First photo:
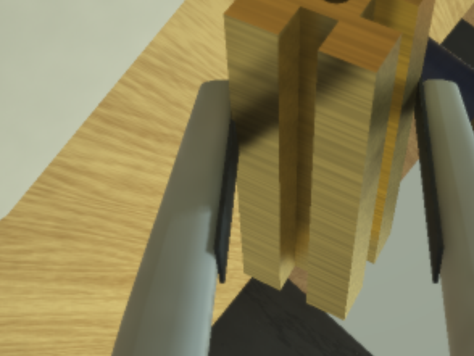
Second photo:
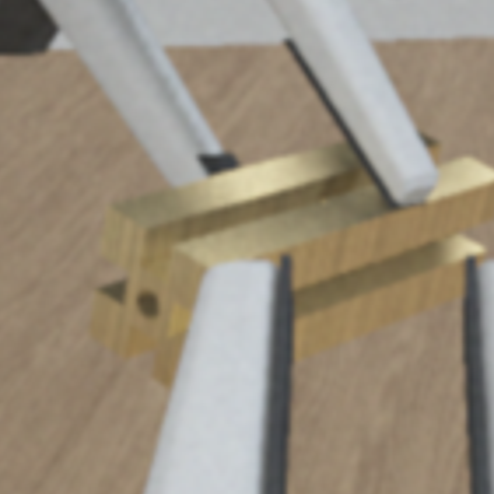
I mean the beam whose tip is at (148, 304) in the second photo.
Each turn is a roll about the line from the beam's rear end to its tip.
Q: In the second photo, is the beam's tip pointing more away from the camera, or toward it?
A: Toward
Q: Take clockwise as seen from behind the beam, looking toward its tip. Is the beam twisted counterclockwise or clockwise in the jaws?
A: Clockwise
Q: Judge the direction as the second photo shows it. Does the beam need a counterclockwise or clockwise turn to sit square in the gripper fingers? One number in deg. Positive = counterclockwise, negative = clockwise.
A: -26
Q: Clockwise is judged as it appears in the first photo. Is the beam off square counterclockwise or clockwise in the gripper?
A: Clockwise
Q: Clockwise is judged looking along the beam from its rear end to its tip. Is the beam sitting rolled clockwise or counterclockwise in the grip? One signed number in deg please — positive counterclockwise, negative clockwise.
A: -26
